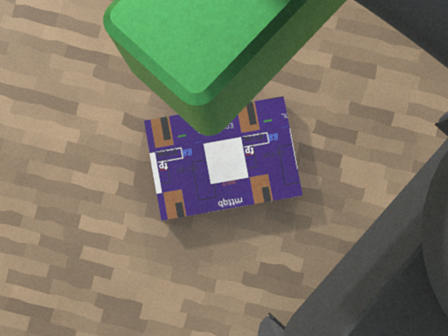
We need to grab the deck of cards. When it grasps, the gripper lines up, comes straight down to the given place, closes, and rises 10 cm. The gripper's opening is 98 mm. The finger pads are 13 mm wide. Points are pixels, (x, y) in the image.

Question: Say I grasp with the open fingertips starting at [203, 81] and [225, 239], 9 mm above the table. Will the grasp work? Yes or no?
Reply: Yes
